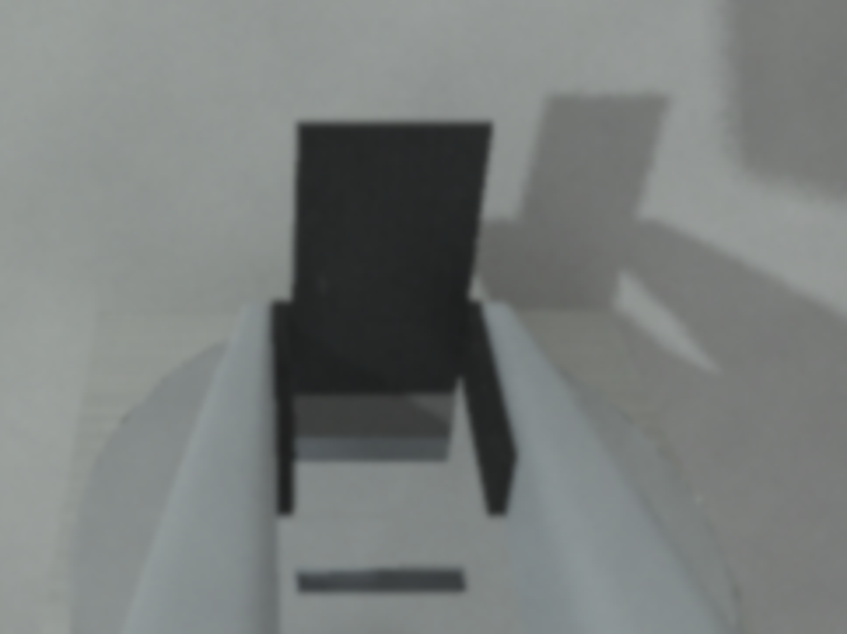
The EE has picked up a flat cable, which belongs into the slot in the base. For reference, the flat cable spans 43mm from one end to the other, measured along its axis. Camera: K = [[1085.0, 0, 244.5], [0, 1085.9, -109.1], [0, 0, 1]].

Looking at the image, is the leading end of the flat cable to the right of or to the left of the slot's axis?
left

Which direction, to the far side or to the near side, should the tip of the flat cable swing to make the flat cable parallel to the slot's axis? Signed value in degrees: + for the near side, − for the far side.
9

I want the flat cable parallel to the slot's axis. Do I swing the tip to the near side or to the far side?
near side

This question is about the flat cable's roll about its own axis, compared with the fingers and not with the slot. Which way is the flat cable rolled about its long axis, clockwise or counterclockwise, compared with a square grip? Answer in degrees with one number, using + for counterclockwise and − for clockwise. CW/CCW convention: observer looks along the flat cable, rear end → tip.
0

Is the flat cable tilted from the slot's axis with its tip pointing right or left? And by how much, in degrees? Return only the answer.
left, 1°
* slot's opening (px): [380, 579]
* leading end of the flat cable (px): [366, 458]
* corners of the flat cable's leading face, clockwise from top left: [286, 453], [446, 453], [448, 463], [286, 463]
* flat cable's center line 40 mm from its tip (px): [392, 149]
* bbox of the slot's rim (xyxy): [296, 568, 466, 591]
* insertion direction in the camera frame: [0.00, 0.95, 0.33]
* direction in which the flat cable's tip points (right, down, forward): [0.00, 0.88, 0.47]
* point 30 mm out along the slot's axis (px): [394, 345]
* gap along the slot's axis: 15.4 mm
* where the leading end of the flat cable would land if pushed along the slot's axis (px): [361, 572]
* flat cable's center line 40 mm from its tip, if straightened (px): [384, 104]
